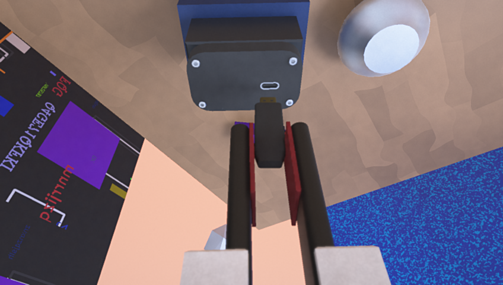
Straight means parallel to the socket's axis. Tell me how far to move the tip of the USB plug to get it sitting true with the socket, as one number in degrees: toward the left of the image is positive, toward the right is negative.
2°
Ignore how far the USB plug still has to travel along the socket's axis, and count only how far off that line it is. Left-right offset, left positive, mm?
1.6 mm
